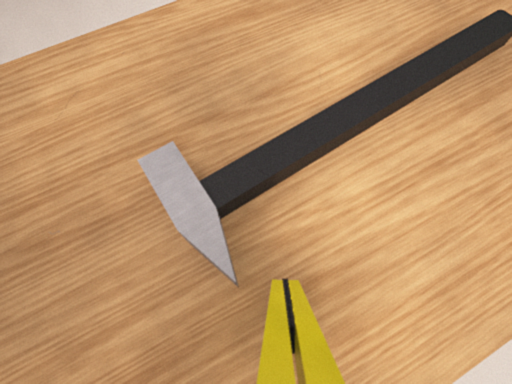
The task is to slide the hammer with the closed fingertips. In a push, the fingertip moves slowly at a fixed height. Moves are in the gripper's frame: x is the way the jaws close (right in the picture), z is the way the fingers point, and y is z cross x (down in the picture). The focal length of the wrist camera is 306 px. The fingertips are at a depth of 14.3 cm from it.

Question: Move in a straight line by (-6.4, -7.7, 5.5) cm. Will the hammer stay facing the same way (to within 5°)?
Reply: No.

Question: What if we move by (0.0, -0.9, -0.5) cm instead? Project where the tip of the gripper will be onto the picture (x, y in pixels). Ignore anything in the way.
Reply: (285, 275)
